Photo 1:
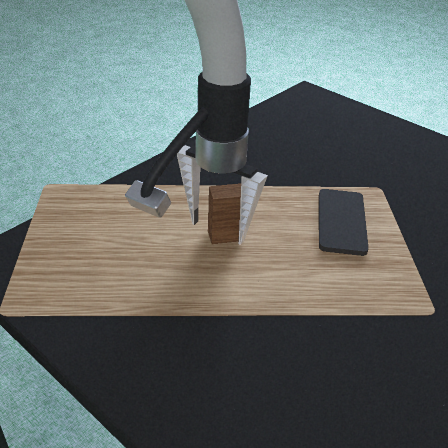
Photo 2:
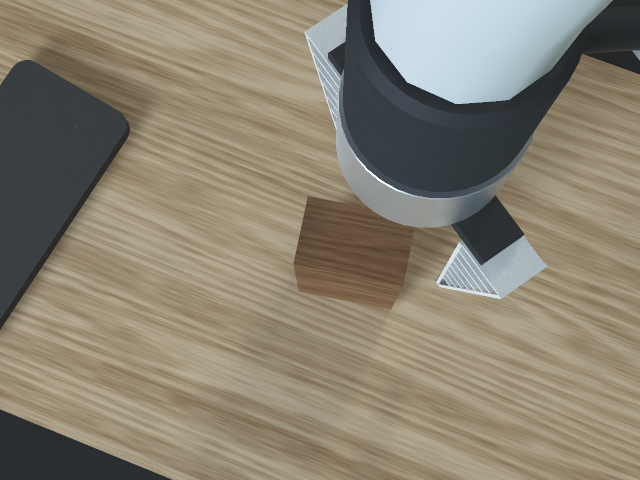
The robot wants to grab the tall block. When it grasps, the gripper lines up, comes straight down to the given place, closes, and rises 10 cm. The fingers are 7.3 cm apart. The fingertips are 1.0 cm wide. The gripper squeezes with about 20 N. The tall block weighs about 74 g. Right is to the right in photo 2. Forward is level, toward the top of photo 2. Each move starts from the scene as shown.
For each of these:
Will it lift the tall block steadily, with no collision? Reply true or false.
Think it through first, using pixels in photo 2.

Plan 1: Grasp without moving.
Open fingertips: (356, 155) and (443, 274)
Their height above the table: 3.2 cm
Way in: clear.
The fingers overlap it by 5.0 cm from their tips.
They meet a corner or a slope.
That's too steep for friction to hold.
Answer: false

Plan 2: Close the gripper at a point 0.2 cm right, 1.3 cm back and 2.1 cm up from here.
Open fingertips: (361, 170) and (453, 295)
Their height above the table: 5.3 cm
Way in: clear.
The fingers overlap it by 3.0 cm from their tips.
They meet a corner or a slope.
That's too steep for friction to hold.
Answer: false

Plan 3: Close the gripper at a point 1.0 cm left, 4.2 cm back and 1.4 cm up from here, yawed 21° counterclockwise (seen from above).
Open fingertips: (316, 252) and (447, 338)
Their height above the table: 4.6 cm
Way in: a finger hits the tall block at (322, 227).
Answer: false
